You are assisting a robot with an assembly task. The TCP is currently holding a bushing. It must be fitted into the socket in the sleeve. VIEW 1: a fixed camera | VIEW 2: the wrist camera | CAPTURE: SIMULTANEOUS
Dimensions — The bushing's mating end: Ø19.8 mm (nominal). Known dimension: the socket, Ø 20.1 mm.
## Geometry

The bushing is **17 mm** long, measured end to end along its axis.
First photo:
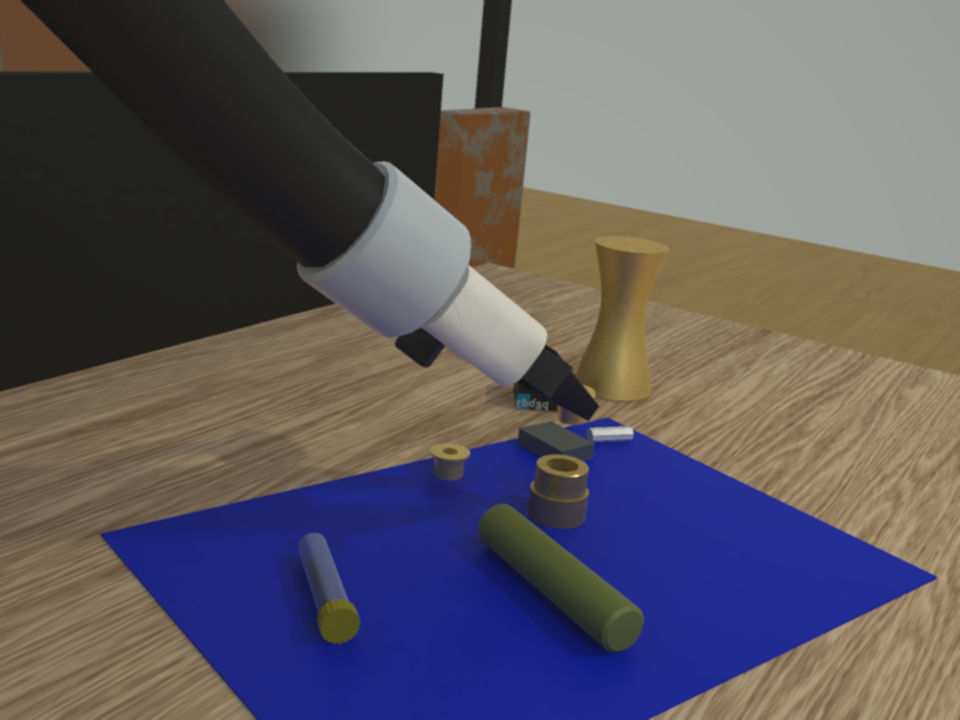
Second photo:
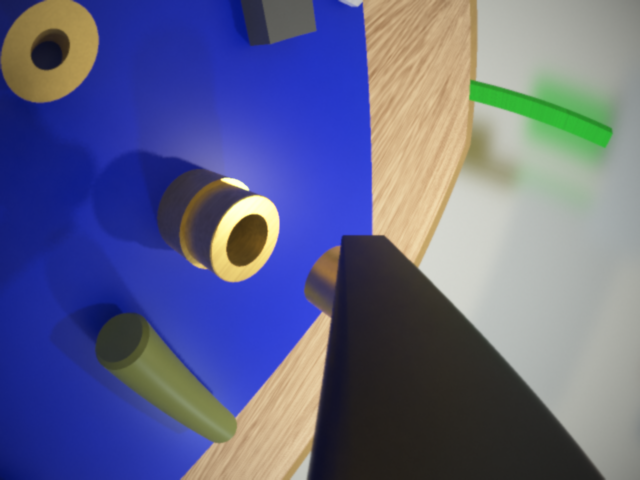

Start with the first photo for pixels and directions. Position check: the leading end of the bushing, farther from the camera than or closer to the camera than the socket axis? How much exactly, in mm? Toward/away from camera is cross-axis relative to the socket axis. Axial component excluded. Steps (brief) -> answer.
The first photo: leading end at (573, 417), socket at (562, 465)
The second photo: leading end at (328, 274), socket at (248, 240)
Let g be the gap along the axis, d the offset away from the first photo's camera, and s the offset to the right in the first photo
s ≈ 3.2 mm
In the first photo it looks 29.6 mm out along the axis: 0.92 g + 0.4 d = 29.6
In the second photo it looks -2.0 mm across the axis (down is positive): -0.95 d - 0.3 s = -2.0
Solving: g = 31.7 mm, d = 1.1 mm
So: farther, 1.1 mm
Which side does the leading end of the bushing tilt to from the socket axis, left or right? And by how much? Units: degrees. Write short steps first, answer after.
Leading end at (573, 417)
10 mm back along its center line: (573, 403)
If it were straight, that would be at (575, 402)
The difference has a component of 2.1 px left
At about 1.64 px/mm, that's 2.1 / 1.64 = 1.3 mm
Its rear end leans asin(1.3 / 10) = 7° that way, so its leading end points right
So: right, 7°
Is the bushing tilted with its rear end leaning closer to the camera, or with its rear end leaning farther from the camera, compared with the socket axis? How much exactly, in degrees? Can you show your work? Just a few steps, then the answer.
Leading end at (573, 417)
10 mm back along its center line: (573, 403)
If it were straight, that would be at (575, 402)
The difference has a component of 0.5 px closer to the camera
At about 0.56 px/mm, that's 0.5 / 0.56 = 0.9 mm
Its rear end leans asin(0.9 / 10) = 5° that way, so its leading end points farther from the camera
So: closer, 5°
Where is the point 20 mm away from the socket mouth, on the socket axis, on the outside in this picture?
(566, 435)
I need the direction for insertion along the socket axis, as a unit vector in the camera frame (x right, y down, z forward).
[-0.09, 0.94, 0.32]
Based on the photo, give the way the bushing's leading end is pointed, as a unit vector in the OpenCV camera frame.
[0.05, 0.92, 0.38]
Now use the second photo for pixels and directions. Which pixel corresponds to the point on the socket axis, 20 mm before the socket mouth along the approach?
(291, 263)
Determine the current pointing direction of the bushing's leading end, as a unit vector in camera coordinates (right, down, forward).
[-0.71, -0.43, 0.56]
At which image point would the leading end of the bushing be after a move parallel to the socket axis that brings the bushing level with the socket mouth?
(255, 237)
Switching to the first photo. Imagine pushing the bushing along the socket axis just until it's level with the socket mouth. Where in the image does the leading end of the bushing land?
(567, 465)
